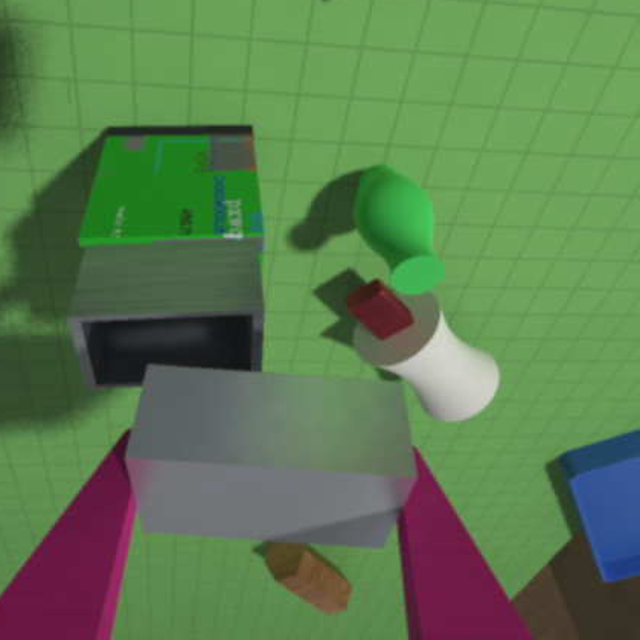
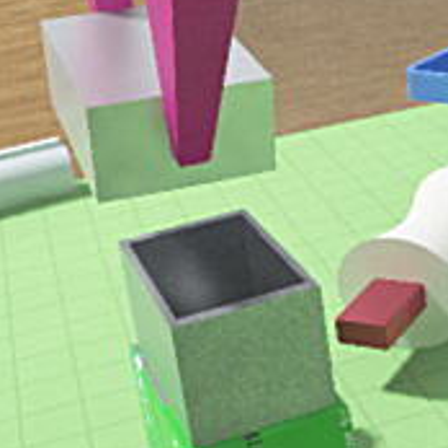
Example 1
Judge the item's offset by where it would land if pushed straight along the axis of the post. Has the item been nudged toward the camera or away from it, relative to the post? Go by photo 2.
Away from it
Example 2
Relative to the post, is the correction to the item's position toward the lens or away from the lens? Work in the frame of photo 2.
Toward the lens
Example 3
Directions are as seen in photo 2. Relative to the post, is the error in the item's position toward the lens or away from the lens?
Away from the lens
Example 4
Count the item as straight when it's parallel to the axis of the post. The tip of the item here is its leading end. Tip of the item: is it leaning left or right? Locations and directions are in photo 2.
Left.
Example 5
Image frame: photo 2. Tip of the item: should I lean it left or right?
Right.
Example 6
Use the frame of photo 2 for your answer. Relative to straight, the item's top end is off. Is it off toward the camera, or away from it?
toward
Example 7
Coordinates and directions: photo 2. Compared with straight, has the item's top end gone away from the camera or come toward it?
Toward
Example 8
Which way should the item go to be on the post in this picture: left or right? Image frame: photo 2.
right
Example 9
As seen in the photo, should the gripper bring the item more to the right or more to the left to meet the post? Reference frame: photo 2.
It should bring it more to the right.
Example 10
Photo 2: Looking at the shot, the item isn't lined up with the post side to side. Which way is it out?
Left
